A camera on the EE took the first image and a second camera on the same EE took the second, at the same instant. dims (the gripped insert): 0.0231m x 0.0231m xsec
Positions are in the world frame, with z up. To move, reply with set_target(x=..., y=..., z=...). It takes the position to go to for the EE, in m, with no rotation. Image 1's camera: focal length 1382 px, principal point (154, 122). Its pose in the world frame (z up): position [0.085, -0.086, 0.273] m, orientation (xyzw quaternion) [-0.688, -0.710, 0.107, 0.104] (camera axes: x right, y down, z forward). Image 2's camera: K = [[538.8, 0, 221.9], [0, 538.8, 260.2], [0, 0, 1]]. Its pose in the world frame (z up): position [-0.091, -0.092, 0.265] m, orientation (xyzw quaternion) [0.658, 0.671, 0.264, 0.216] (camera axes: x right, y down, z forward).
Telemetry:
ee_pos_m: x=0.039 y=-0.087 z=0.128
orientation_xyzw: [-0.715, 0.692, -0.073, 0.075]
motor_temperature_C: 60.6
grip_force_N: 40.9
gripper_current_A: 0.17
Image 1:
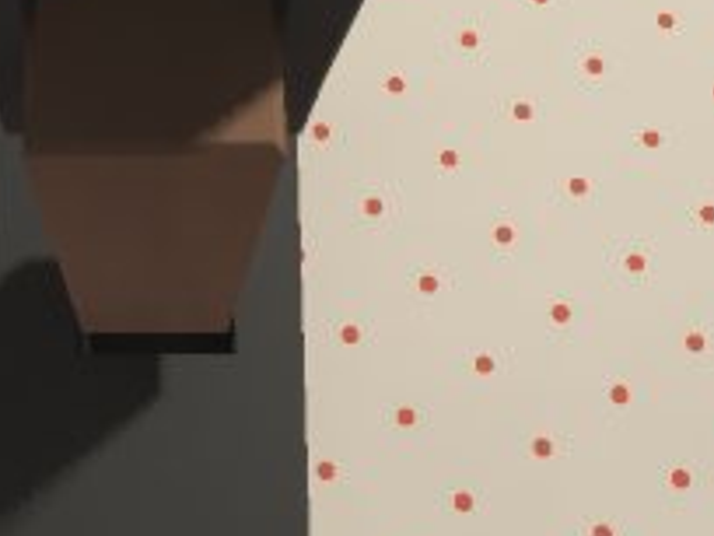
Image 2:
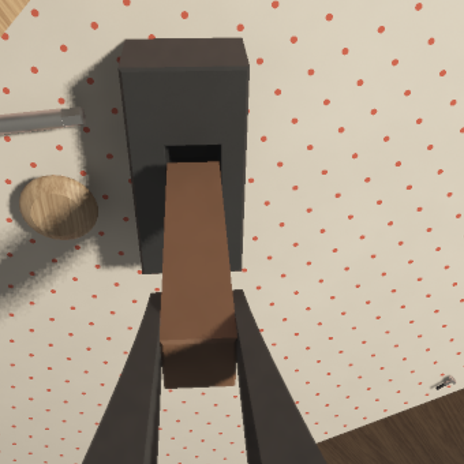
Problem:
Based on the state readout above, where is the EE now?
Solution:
x=0.039 y=-0.087 z=0.128
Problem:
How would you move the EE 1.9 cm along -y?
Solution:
set_target(x=0.039, y=-0.106, z=0.128)
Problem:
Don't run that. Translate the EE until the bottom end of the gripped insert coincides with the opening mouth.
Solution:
set_target(x=0.039, y=-0.087, z=0.116)
